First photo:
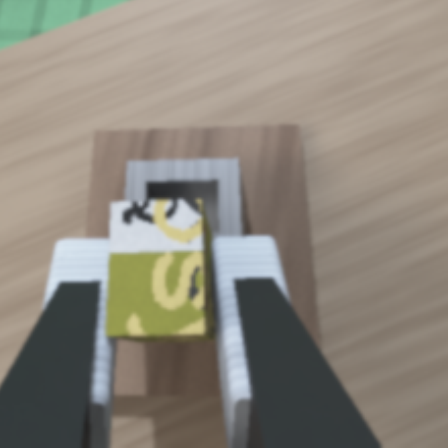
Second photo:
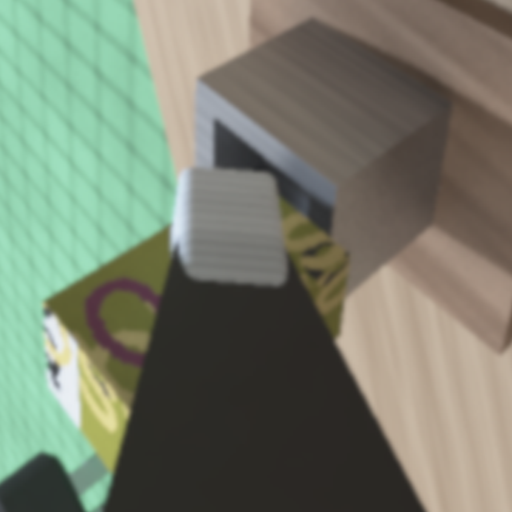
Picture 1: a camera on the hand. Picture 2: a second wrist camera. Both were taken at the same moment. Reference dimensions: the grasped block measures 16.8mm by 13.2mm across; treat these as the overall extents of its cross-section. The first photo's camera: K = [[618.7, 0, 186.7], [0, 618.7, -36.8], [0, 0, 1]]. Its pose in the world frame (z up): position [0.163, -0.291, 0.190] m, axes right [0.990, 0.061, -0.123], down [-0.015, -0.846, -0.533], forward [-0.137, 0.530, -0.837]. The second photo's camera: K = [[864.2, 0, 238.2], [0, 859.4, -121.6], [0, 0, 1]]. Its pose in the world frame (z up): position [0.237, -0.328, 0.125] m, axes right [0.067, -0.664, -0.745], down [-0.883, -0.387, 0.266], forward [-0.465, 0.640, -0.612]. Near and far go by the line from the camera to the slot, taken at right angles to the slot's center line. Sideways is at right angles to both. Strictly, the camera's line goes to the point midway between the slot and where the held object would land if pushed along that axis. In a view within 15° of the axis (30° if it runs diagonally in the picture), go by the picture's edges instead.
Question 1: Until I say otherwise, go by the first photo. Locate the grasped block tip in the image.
[177, 287]
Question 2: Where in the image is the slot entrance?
[181, 229]
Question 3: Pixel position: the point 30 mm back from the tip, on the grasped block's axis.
[155, 264]
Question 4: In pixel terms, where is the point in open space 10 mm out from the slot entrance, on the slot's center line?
[174, 219]
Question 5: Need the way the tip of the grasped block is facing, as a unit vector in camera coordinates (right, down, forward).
[0.09, 0.54, 0.84]
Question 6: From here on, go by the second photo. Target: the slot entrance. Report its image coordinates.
[257, 193]
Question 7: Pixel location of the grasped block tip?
[295, 252]
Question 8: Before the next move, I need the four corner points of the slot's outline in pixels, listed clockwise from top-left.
[214, 115], [309, 192], [302, 275], [212, 194]
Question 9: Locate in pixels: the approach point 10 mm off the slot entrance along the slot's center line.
[199, 231]
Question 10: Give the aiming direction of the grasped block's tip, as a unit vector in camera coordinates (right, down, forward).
[0.75, -0.23, 0.62]
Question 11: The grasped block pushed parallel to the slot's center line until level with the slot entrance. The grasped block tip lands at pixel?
[311, 240]
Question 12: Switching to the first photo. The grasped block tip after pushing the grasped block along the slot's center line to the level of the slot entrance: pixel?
[179, 288]
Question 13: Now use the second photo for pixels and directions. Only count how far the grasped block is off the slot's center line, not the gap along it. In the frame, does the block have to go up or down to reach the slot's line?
It has to go up in the frame.
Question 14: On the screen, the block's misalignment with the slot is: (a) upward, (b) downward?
(b) downward
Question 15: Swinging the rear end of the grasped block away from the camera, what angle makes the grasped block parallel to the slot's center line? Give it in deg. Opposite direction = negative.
1.5
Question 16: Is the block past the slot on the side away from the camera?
No
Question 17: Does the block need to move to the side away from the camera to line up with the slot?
Yes
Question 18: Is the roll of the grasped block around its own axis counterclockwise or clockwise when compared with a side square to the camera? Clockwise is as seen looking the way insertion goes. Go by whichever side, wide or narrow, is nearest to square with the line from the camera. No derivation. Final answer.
Counterclockwise
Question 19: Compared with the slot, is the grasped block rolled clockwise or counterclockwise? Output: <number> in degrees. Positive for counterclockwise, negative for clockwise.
1.3
